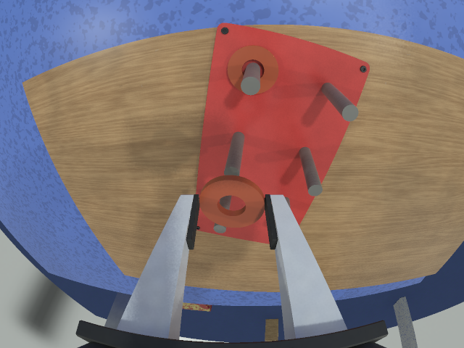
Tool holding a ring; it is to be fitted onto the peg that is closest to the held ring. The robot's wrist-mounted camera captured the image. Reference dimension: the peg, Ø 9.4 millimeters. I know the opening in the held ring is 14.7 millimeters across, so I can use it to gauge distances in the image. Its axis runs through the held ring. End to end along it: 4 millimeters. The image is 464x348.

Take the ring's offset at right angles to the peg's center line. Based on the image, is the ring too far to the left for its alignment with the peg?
No
